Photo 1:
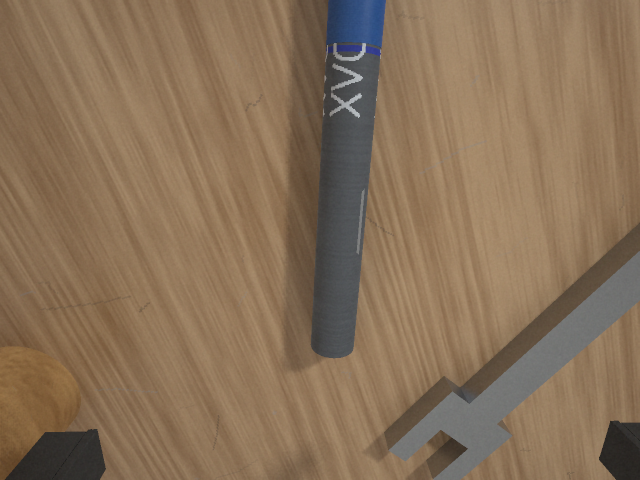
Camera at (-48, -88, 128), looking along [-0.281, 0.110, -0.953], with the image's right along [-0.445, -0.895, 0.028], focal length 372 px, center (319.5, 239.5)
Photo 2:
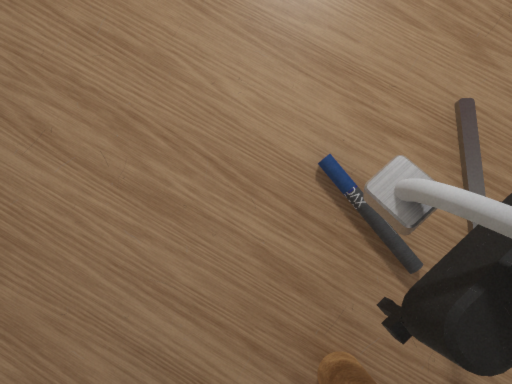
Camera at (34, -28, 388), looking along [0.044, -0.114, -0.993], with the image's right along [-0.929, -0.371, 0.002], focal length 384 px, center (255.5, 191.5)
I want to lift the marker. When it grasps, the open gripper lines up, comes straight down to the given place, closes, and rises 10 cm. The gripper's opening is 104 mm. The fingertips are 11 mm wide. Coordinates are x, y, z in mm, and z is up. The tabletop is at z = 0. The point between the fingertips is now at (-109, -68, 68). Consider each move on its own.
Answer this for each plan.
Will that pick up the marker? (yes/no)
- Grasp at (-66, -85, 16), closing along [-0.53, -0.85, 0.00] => no
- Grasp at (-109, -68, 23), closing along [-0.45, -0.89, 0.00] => no
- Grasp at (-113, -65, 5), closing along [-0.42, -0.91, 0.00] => yes
